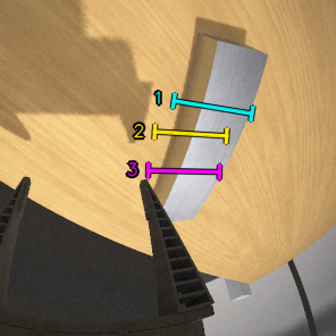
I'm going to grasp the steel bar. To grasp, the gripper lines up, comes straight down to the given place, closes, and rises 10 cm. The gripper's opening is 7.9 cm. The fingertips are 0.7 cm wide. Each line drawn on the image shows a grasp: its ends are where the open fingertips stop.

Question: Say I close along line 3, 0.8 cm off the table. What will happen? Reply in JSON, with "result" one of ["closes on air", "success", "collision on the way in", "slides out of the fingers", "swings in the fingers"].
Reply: {"result": "swings in the fingers"}
